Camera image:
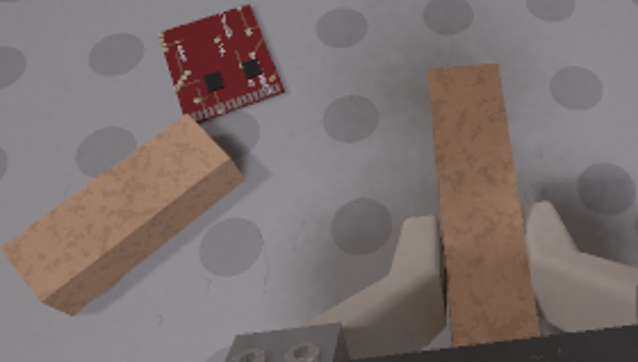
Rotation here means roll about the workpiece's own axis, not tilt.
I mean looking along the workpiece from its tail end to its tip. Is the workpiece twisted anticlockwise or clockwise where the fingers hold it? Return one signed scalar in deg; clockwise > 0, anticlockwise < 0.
4

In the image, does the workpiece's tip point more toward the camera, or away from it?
away

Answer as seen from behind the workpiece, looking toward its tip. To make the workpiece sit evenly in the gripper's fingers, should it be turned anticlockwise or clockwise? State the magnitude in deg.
anticlockwise, 4°

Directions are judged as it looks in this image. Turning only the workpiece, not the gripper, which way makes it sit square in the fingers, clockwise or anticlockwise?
anticlockwise
